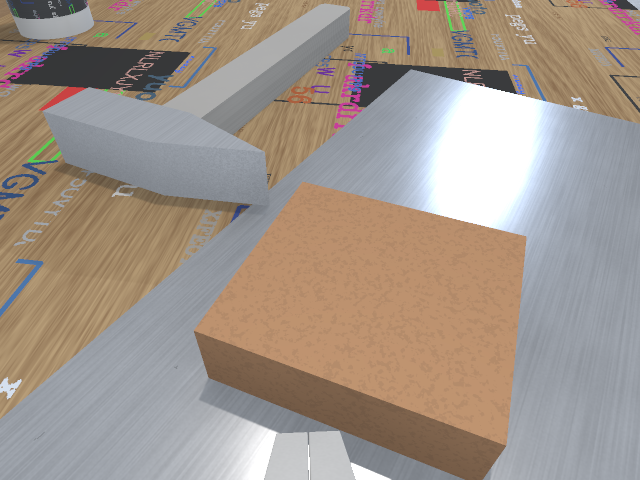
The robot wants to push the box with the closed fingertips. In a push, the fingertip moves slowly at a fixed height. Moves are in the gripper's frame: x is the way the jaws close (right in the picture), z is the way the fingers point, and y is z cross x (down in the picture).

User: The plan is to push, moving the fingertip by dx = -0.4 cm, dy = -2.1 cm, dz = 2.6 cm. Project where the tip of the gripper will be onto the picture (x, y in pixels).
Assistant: [291, 339]

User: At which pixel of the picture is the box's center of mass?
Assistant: [373, 304]

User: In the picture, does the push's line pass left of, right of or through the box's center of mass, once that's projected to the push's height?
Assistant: Left of it

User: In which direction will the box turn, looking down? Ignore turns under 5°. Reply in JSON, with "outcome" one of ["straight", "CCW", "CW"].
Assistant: {"outcome": "CW"}

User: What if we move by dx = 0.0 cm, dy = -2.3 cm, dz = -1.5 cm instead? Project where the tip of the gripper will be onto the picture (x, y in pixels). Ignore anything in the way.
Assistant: [306, 387]

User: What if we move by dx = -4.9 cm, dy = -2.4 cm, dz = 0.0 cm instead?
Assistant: [91, 367]

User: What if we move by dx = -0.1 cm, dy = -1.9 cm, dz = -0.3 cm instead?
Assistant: [303, 386]
